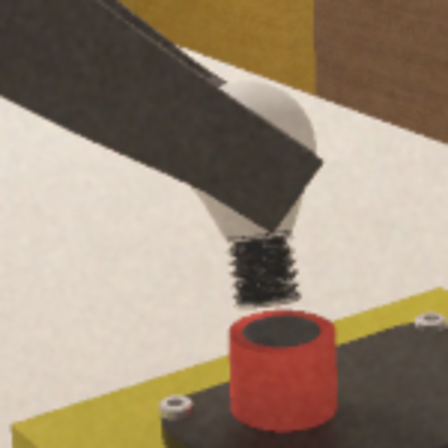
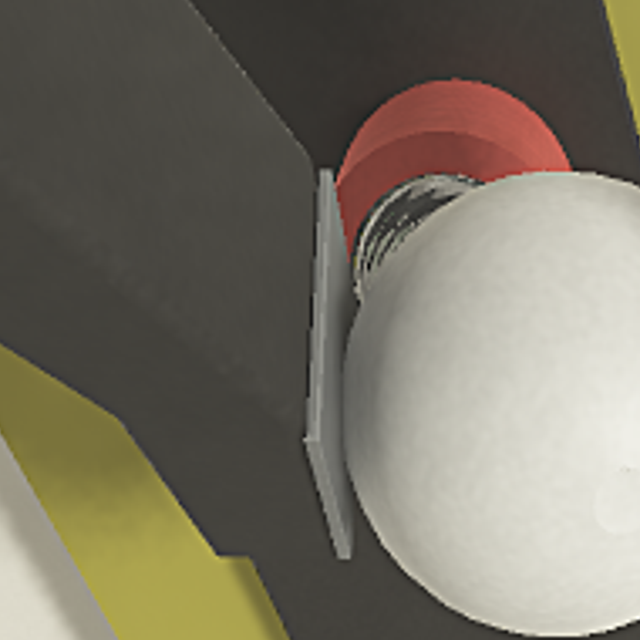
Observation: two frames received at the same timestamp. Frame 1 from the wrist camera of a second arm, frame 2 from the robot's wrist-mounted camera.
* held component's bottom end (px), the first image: [268, 303]
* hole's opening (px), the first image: [281, 330]
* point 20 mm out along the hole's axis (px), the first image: [278, 235]
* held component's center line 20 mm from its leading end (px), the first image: [254, 201]
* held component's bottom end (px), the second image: [441, 270]
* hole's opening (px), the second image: [446, 279]
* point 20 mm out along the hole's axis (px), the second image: [429, 372]
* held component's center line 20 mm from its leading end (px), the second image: [512, 359]
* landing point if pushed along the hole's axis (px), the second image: [446, 244]
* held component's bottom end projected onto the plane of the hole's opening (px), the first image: [268, 332]
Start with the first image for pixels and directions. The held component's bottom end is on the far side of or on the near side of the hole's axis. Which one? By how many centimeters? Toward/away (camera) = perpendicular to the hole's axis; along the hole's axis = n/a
0.1 cm to the near side
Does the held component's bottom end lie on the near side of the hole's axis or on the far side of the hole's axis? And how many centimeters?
0.1 cm to the near side
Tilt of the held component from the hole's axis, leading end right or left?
right
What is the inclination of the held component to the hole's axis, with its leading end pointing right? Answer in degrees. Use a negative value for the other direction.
5.7
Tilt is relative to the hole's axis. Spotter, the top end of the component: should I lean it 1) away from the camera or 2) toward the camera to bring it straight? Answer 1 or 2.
2
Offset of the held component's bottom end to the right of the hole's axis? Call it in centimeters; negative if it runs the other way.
-0.3
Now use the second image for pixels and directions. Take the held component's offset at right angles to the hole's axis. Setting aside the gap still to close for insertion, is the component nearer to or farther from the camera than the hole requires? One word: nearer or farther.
nearer
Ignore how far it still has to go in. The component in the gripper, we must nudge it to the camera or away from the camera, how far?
Away from the camera, 3 mm.
